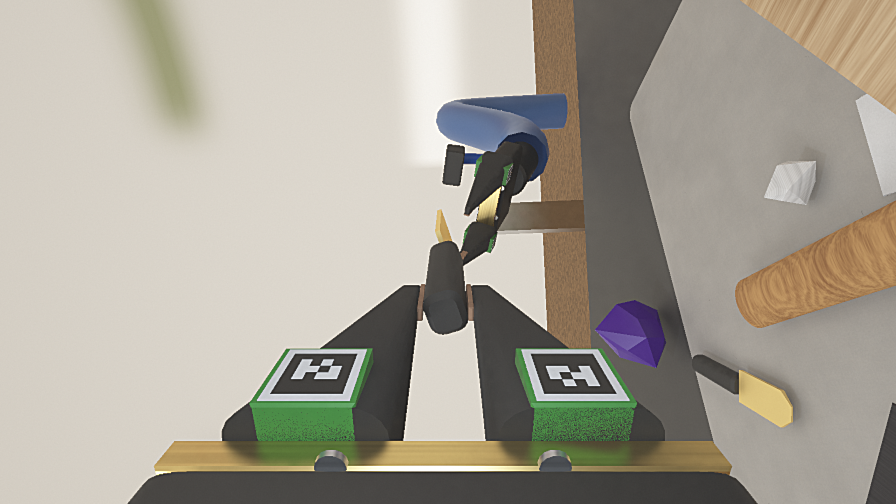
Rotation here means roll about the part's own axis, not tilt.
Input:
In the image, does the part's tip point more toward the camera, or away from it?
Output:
Away

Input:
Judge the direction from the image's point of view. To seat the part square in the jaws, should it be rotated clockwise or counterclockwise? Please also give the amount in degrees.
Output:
Clockwise, 18°

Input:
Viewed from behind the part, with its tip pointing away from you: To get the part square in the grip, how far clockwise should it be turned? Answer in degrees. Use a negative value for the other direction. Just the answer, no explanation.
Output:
+18

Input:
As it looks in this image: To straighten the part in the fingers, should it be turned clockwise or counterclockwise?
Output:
Clockwise
